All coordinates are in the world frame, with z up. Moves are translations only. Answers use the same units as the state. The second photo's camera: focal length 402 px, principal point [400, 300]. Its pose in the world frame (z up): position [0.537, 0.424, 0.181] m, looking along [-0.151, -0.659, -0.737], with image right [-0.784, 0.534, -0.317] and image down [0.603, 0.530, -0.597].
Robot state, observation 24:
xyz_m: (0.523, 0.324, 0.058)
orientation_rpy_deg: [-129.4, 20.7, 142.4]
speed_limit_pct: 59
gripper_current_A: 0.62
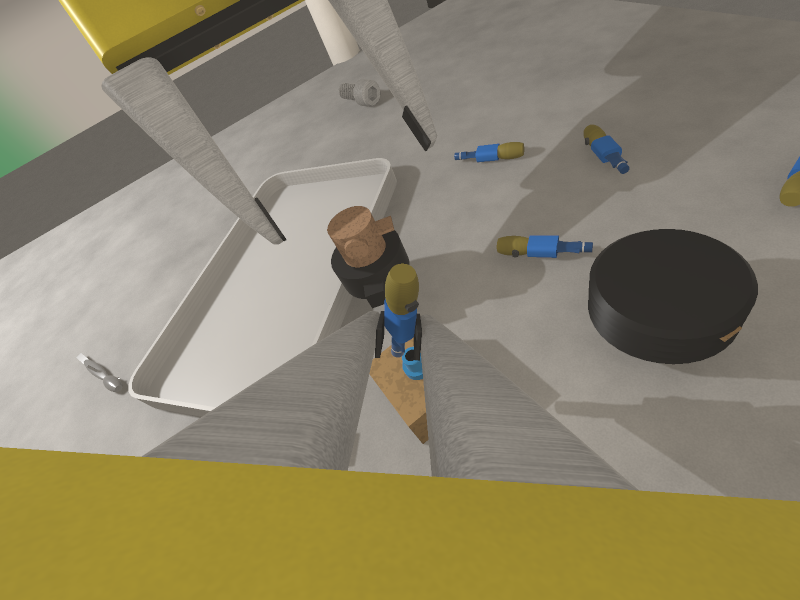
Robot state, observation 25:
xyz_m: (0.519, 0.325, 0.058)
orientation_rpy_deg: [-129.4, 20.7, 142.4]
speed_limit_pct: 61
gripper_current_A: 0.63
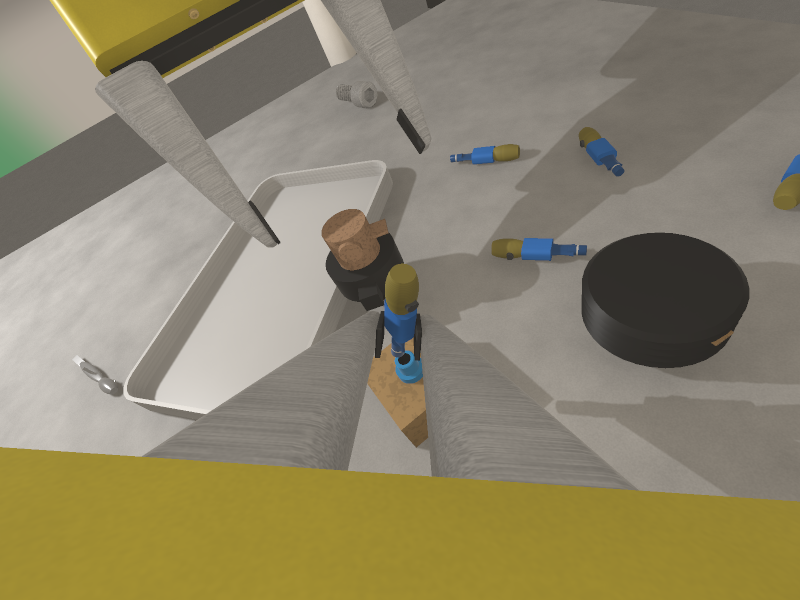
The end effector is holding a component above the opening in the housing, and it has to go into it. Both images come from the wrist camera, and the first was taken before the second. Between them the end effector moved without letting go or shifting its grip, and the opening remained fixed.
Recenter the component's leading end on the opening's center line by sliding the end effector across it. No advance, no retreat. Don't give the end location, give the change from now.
(-0.001, -0.001, 0.000)
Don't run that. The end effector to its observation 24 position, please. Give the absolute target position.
(0.523, 0.324, 0.058)
